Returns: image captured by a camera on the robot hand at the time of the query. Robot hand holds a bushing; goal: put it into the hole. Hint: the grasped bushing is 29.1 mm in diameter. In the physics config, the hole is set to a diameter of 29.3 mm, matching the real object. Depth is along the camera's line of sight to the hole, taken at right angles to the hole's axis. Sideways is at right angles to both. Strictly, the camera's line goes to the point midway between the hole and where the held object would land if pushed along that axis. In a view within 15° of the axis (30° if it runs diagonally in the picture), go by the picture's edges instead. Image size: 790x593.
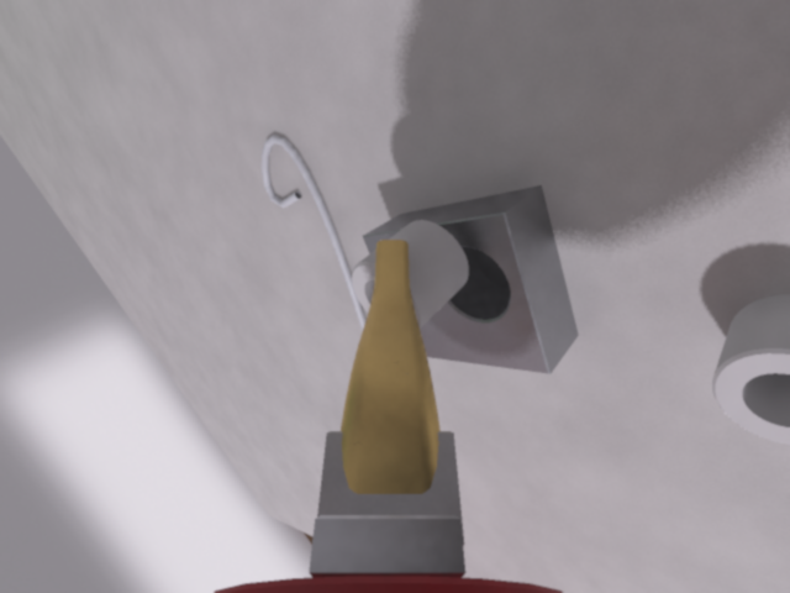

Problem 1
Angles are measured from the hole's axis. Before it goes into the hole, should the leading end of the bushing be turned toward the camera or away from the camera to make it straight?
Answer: away

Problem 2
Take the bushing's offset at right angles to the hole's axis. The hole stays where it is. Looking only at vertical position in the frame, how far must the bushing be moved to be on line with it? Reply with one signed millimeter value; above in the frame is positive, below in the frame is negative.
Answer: -16.3 mm

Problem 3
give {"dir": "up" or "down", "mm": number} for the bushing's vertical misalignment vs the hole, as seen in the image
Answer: {"dir": "up", "mm": 16.3}

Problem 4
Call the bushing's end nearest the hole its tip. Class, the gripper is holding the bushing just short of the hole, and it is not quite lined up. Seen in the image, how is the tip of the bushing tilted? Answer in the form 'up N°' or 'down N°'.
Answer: up 4°

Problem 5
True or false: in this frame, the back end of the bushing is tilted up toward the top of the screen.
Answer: False
